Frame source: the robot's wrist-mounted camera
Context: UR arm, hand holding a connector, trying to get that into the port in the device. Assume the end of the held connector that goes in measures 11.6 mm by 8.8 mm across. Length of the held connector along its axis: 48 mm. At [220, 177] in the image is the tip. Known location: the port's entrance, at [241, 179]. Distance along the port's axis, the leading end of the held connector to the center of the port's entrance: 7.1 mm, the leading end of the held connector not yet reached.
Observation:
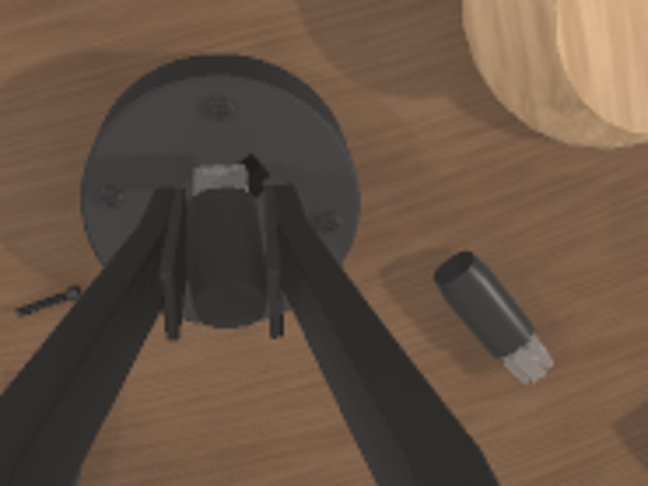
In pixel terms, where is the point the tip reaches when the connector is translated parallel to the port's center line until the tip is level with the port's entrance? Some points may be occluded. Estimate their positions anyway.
[221, 165]
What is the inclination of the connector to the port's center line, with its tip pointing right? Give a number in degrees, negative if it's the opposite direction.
-2
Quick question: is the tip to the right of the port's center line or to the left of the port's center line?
left
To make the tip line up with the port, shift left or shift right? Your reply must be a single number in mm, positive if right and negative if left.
4.9
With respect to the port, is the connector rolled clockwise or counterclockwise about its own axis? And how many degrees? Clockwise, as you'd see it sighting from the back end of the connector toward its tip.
39° clockwise
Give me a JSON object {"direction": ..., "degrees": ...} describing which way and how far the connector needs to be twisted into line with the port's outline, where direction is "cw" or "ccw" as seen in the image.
{"direction": "ccw", "degrees": 39}
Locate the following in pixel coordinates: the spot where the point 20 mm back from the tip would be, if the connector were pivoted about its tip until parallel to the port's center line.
[219, 215]
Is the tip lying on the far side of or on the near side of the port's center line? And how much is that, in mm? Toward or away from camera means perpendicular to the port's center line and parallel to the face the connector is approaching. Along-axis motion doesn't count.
3.5 mm to the near side
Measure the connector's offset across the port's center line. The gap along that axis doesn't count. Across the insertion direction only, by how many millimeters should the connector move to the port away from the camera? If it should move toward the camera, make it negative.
+3.5 mm
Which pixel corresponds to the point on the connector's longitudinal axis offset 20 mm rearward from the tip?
[223, 224]
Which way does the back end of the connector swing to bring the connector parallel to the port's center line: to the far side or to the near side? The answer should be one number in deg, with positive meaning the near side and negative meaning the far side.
6
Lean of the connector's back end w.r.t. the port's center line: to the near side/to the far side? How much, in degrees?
6° to the far side
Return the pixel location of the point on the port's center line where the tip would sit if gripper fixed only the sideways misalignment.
[242, 191]
